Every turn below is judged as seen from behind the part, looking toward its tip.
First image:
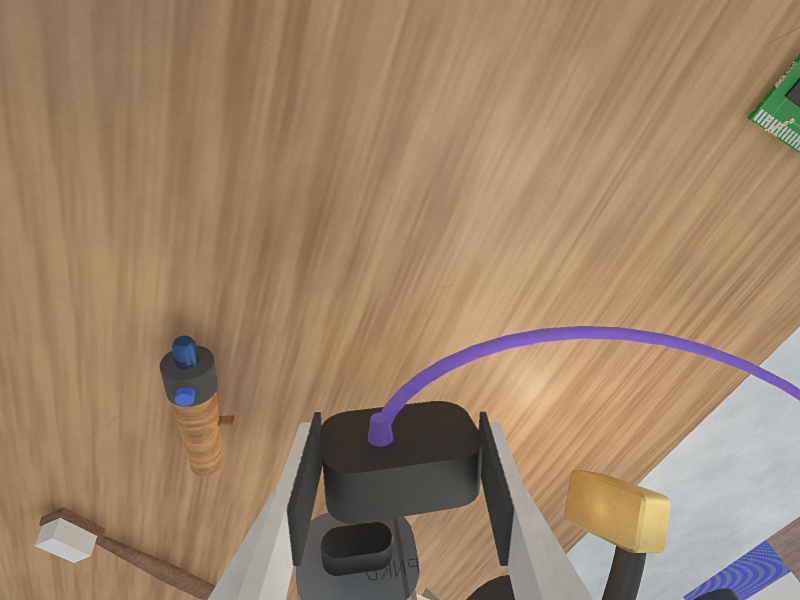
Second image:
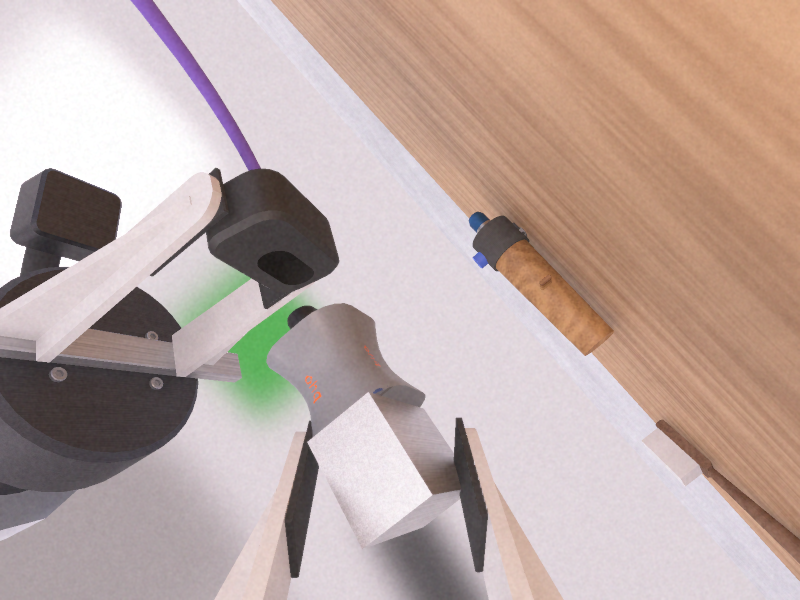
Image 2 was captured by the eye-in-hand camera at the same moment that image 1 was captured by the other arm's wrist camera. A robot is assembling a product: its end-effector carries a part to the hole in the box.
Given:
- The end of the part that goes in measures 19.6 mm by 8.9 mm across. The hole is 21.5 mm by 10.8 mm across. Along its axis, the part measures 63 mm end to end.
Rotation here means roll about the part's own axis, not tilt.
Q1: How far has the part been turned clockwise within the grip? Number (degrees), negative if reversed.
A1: -27.7
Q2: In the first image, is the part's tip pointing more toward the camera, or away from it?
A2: toward
